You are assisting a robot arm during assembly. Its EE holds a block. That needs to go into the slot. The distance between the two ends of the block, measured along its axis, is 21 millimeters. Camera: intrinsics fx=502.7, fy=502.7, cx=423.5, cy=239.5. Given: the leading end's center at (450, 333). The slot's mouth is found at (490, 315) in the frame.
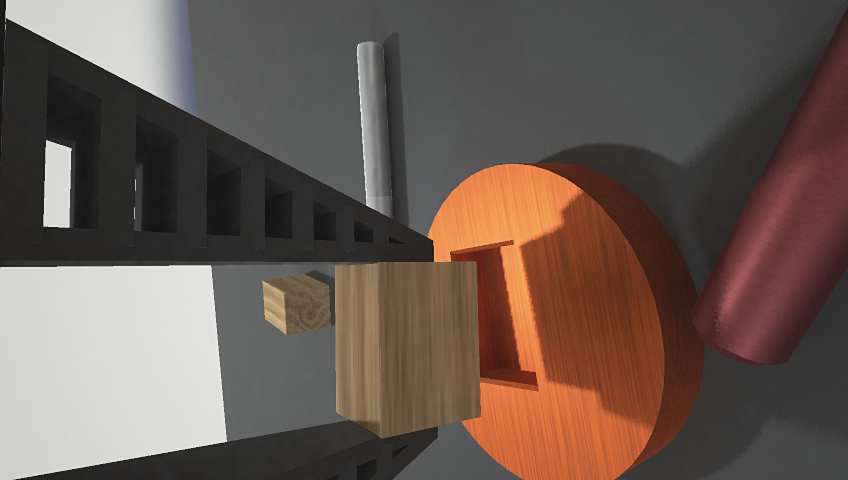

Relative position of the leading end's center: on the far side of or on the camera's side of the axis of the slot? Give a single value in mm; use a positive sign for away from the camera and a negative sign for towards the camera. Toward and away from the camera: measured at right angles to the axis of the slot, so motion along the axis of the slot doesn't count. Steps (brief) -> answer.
Leading end at (450, 333), slot at (490, 315)
Gap along the axis ≈ 17.9 mm
Pushed straight in, it lands at (512, 317)
Its miss has a component of 20.9 px towards the camera
Scale that way ≈ 2.88 px/mm
Offset = 20.9 / 2.88 = 7.3 mm
Answer: -7.3

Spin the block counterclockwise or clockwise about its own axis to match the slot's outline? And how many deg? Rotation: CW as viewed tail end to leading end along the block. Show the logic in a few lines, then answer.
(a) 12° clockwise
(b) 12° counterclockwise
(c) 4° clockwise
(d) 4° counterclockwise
Across its leading end, its midline runs from (448, 262) to (452, 406)
Matched to the slot, that would run from (446, 263) to (454, 406)
So it's rolled about 4° clockwise
Answer: d

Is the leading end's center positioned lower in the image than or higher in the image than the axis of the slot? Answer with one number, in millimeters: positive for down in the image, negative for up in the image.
1.7

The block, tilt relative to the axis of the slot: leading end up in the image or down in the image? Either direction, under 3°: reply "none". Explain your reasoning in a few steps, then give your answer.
Leading end at (450, 333)
20 mm back along its center line: (361, 342)
If it were straight, that would be at (364, 356)
The difference has a component of 13.9 px up in the image
At about 5.54 px/mm, that's 13.9 / 5.54 = 2.5 mm
Its tail end leans asin(2.5 / 20) = 7° that way, so its leading end points down in the image
Answer: down
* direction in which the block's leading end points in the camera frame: [0.84, 0.02, 0.54]
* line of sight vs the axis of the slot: 50°
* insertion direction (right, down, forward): [0.82, -0.10, 0.57]
